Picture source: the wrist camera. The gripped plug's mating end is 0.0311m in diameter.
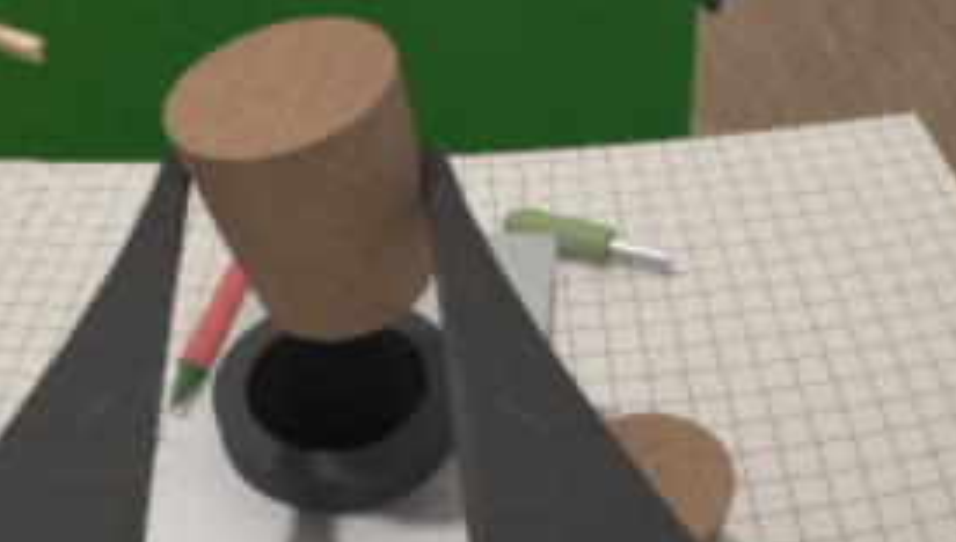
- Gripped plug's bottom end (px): (347, 274)
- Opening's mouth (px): (336, 381)
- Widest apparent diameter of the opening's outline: 185 px
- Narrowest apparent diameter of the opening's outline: 133 px
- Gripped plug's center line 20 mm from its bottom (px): (312, 177)
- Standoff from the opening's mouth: 26.0 mm
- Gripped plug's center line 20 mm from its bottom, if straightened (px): (334, 174)
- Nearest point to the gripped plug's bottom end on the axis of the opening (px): (318, 274)
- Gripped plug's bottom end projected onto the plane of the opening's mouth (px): (362, 381)
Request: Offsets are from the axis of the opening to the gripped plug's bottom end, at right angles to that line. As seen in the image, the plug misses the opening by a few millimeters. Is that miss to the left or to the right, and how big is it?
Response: To the right, 4.4 mm
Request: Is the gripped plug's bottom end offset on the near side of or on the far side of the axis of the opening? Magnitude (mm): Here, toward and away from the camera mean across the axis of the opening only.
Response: 0.9 mm to the near side
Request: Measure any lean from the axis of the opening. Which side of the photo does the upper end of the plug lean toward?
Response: The left.
